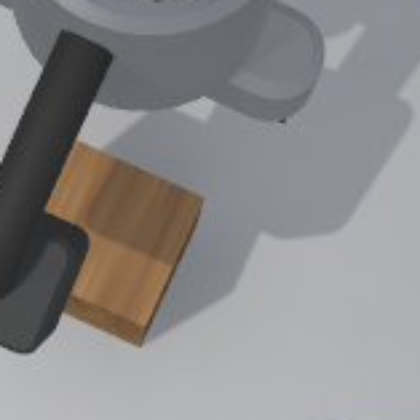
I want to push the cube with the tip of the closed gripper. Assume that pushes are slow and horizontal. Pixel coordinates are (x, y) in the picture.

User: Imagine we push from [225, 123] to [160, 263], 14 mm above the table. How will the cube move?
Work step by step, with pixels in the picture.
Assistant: In the picture, it goes mostly down.
The center of mass is at [107, 246].
The push's line passes right of the center of mass.
Pushing down, right of the center of mass, turns it clockwise.
Answer: It slides, and turns clockwise by about 25° (seen from above).
